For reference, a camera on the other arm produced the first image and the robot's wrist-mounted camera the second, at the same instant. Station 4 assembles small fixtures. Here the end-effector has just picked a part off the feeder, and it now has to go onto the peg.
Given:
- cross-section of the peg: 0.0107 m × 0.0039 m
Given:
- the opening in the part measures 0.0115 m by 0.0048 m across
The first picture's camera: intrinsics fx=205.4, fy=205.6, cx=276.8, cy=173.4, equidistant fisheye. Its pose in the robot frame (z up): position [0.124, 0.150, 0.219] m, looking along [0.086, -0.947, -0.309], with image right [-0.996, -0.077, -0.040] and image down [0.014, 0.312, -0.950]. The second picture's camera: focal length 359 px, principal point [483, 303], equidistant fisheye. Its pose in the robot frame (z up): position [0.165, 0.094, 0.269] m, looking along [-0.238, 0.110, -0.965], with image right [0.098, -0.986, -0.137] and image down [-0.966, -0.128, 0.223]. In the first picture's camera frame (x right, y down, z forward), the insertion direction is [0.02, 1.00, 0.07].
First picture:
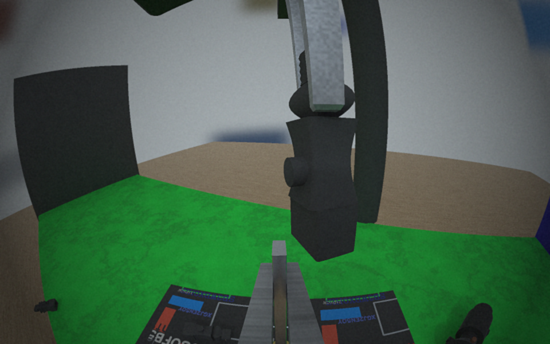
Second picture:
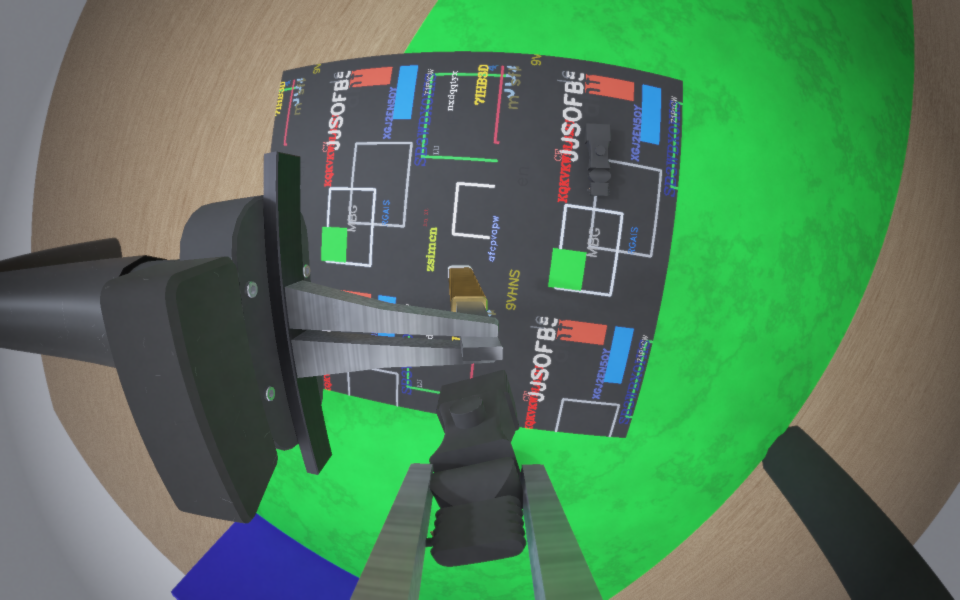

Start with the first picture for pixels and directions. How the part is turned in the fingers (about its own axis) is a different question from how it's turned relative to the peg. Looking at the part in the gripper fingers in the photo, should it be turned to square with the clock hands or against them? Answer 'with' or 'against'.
with

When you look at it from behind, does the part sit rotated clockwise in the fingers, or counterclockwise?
counterclockwise

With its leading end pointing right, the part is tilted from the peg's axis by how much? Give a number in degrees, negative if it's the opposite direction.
0.5

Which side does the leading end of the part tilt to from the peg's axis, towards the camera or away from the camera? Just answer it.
Away

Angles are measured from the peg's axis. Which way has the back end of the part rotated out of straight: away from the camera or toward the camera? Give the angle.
Toward the camera, 5.8°

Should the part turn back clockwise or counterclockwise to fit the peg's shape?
clockwise
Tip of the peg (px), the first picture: [279, 247]
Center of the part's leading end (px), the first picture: [320, 242]
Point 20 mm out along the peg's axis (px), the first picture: [277, 178]
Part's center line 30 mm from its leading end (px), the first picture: [320, 133]
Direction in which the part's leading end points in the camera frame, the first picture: [0.04, 0.99, 0.16]
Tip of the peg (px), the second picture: [482, 353]
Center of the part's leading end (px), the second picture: [478, 395]
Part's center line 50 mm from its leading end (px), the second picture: [477, 540]
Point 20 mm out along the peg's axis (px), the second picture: [492, 389]
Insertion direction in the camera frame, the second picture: [-0.11, -0.25, 0.96]
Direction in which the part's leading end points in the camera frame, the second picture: [-0.01, -0.23, 0.97]
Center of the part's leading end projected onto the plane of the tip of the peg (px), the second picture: [477, 392]
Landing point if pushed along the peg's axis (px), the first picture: [319, 247]

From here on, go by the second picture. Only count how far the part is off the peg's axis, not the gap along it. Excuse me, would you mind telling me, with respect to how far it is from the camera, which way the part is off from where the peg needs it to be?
Too far from the camera

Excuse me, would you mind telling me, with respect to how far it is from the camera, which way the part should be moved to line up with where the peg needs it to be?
Nearer the camera
